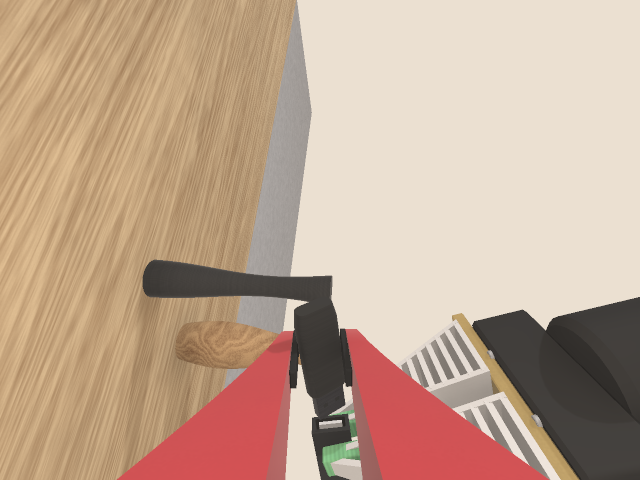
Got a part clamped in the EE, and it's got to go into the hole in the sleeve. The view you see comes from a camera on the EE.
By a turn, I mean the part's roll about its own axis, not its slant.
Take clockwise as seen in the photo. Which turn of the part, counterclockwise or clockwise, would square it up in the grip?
clockwise

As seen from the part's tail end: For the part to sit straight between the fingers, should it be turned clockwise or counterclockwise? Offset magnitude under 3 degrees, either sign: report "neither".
clockwise

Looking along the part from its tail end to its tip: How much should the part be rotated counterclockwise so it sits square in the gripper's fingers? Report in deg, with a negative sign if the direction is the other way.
-29

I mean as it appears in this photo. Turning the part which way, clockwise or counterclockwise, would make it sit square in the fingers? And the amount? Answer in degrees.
clockwise, 29 degrees
